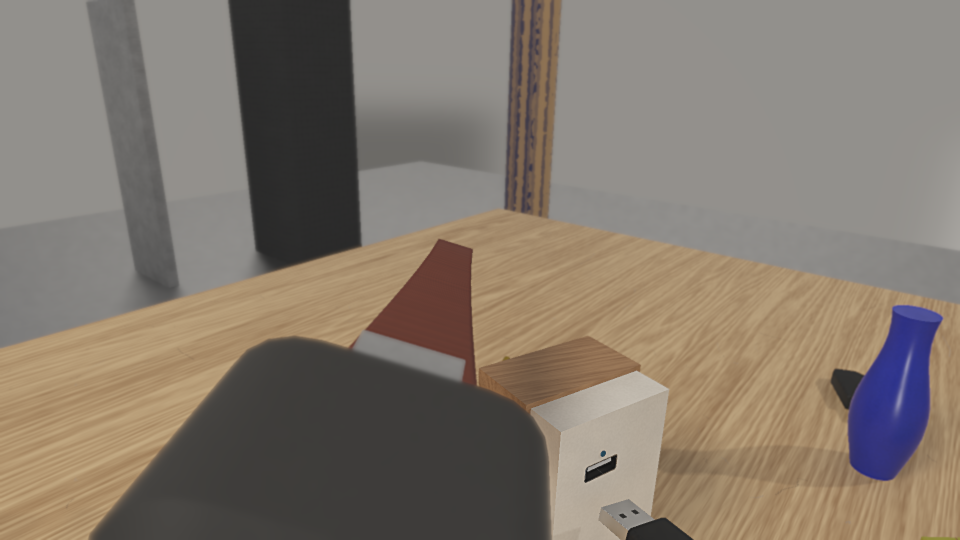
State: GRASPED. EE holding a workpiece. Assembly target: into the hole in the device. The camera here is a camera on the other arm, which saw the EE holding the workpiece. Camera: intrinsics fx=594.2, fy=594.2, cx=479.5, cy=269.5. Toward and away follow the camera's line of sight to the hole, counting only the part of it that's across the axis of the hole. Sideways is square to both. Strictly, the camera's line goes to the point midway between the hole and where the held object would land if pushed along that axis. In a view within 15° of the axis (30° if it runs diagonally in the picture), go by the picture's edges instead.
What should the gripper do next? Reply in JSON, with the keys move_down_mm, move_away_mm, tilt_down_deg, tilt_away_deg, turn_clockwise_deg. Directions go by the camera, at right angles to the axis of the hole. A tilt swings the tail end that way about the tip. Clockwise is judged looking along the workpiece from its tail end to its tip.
{"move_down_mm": -7.1, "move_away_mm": -7.2, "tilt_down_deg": 0, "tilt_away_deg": 1, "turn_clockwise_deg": -11}

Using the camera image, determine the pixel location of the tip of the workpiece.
(613, 508)

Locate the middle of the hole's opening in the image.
(601, 468)

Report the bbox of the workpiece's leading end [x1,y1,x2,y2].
[597, 498, 628, 519]

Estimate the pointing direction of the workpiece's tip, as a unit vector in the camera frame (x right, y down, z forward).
[-0.54, -0.28, 0.79]

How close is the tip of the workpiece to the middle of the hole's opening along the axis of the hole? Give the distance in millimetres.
6.8 mm

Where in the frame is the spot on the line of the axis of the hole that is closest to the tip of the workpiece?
(617, 481)

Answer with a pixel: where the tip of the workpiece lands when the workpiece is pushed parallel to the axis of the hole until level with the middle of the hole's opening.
(597, 495)
